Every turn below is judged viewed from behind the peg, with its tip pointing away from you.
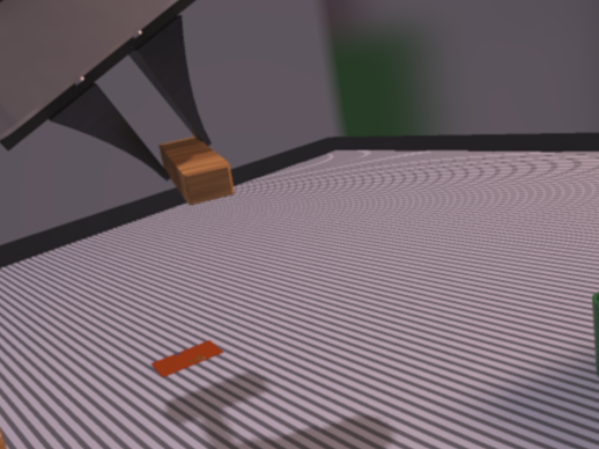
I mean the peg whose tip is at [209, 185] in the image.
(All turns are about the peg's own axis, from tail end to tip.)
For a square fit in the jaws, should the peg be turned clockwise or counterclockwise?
Clockwise
